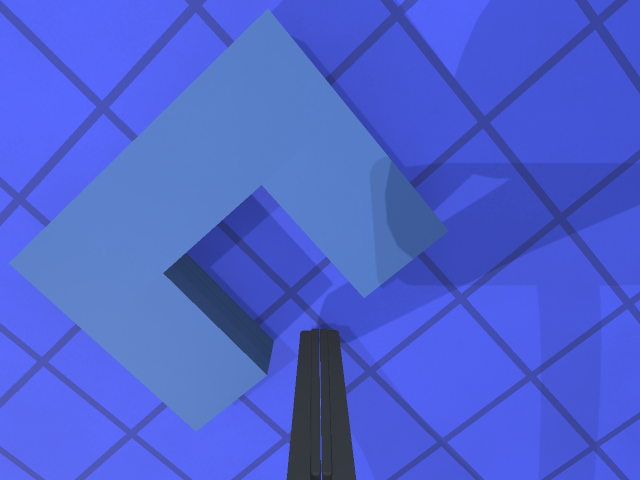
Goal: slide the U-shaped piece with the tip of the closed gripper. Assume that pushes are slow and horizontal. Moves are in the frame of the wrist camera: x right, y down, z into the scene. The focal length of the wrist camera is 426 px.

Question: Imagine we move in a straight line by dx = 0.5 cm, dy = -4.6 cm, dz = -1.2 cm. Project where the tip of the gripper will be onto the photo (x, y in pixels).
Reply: (338, 180)

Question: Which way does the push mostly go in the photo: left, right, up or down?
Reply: up

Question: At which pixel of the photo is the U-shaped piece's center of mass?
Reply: (224, 226)

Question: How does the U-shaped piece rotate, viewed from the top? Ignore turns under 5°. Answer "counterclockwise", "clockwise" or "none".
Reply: counterclockwise
